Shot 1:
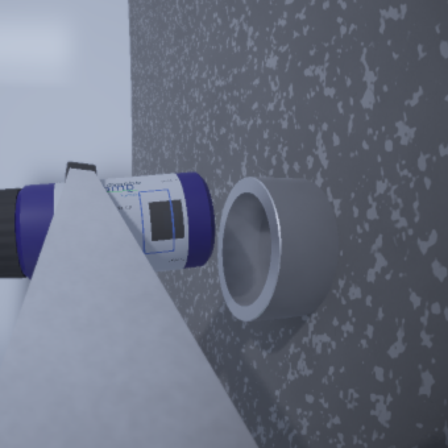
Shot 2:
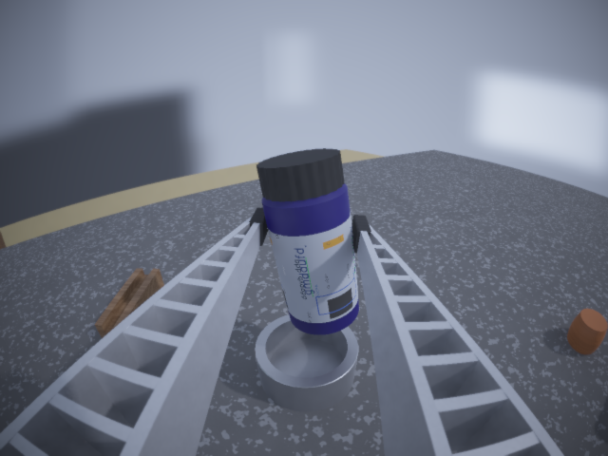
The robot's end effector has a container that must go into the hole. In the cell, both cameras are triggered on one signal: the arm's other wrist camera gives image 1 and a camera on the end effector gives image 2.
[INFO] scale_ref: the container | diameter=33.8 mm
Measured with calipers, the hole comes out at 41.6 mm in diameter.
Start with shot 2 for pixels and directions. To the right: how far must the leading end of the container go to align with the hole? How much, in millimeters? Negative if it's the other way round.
-9.0

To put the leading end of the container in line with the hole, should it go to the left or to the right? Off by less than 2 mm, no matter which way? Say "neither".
left

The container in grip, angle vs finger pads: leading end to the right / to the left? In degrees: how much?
right, 13°

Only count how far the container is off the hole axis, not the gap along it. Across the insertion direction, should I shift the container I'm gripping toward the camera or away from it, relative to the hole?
I should shift it toward the camera.

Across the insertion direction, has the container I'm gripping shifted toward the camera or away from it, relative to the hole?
It has shifted away from the camera.

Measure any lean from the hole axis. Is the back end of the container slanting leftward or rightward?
It slants leftward.

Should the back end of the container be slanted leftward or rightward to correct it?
It should be slanted rightward.
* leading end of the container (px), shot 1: (202, 218)
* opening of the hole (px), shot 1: (243, 249)
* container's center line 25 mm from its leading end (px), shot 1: (133, 225)
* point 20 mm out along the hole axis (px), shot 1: (192, 249)
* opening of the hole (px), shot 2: (306, 345)
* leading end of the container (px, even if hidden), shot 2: (324, 313)
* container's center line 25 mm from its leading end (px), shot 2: (317, 271)
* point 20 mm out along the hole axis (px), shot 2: (305, 316)
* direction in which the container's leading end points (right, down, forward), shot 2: [0.16, 0.91, 0.38]
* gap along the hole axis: 16.1 mm
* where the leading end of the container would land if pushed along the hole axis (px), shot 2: (323, 335)
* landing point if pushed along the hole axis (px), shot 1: (243, 218)

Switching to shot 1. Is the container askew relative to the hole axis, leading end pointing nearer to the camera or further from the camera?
nearer
